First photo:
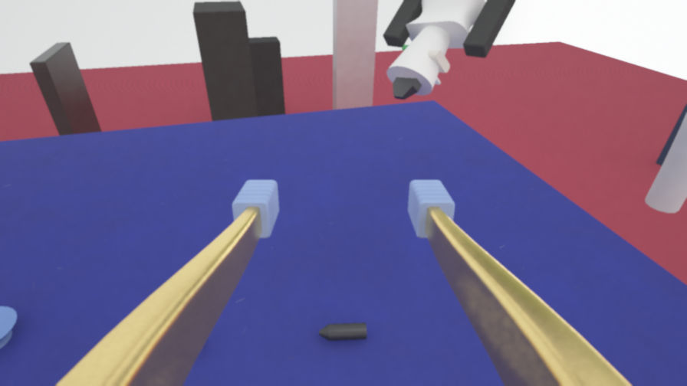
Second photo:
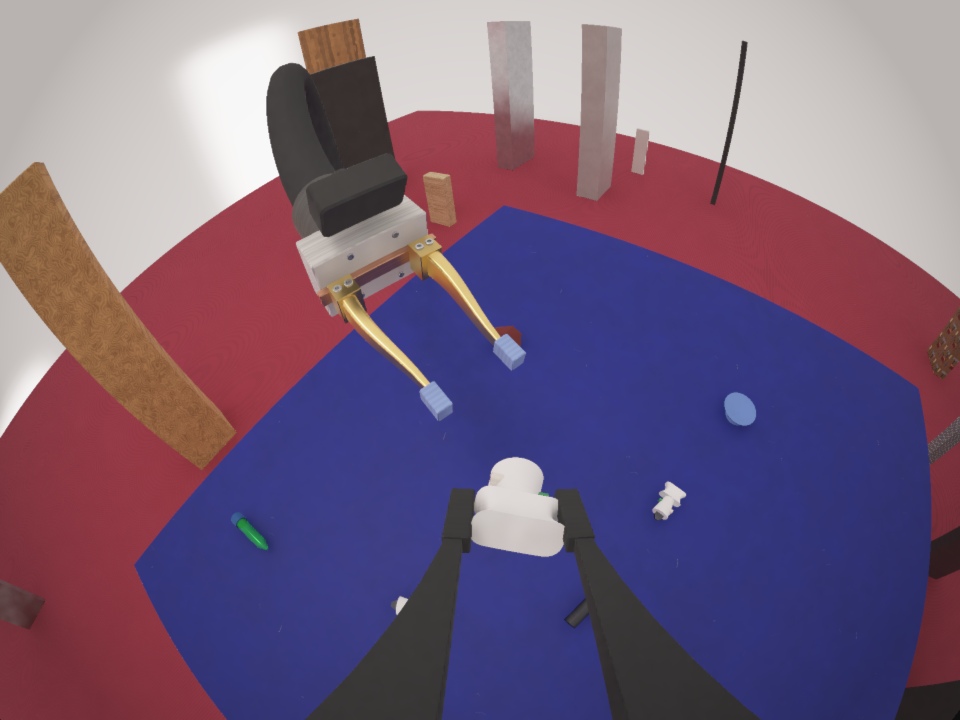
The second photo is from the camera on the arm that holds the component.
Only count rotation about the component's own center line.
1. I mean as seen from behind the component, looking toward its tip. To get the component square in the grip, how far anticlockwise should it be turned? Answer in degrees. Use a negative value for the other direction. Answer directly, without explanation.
12
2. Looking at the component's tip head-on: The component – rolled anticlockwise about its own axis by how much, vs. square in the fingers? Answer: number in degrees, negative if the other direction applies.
12
